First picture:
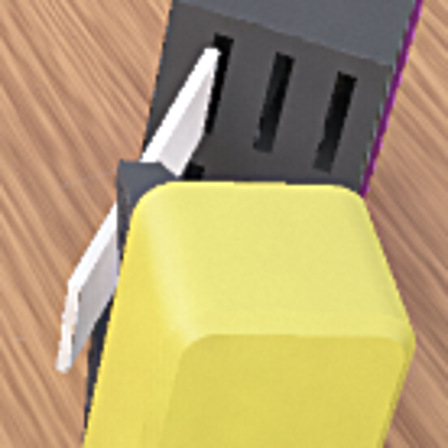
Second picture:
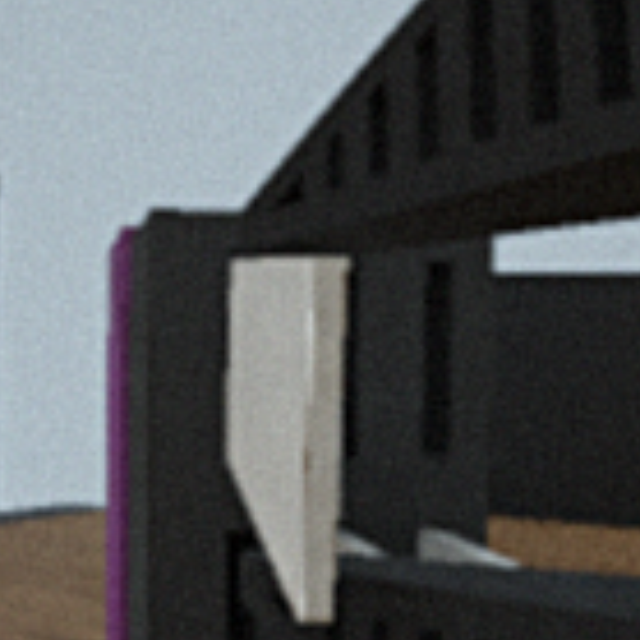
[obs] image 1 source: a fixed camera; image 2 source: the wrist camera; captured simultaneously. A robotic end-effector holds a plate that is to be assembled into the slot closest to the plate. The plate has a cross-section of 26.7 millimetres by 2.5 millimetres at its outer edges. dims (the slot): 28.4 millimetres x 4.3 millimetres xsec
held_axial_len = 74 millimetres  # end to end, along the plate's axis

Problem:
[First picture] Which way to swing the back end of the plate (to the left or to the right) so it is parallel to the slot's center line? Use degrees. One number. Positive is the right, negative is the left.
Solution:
3.9

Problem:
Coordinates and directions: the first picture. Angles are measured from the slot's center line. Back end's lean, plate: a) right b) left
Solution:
b

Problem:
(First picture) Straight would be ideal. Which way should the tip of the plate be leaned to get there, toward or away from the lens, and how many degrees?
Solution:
Away from the lens, 5.6°

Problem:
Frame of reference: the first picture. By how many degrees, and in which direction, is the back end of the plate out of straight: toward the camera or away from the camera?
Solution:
5.6°, away from the camera
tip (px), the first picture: [205, 92]
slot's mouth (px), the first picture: [213, 85]
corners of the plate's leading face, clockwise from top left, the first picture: [208, 47], [219, 51], [202, 135], [191, 131]
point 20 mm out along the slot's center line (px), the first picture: [188, 139]
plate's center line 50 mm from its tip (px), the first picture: [116, 245]
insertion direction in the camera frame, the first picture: [0.31, -0.51, 0.80]
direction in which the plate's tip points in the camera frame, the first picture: [0.40, -0.55, 0.73]
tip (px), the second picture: [238, 359]
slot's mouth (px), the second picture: [243, 355]
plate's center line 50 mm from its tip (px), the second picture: [283, 404]
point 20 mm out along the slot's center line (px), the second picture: [272, 354]
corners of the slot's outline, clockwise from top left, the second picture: [230, 251], [261, 252], [257, 459], [226, 459]
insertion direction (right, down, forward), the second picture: [-0.23, -0.07, 0.97]
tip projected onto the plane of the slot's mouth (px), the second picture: [235, 359]
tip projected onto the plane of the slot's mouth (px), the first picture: [208, 85]

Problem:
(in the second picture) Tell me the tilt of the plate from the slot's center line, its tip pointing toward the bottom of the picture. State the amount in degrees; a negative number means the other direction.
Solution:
-4.8

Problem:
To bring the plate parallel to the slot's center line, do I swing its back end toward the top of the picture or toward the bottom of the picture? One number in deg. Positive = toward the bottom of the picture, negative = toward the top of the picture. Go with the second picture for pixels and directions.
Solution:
-4.8
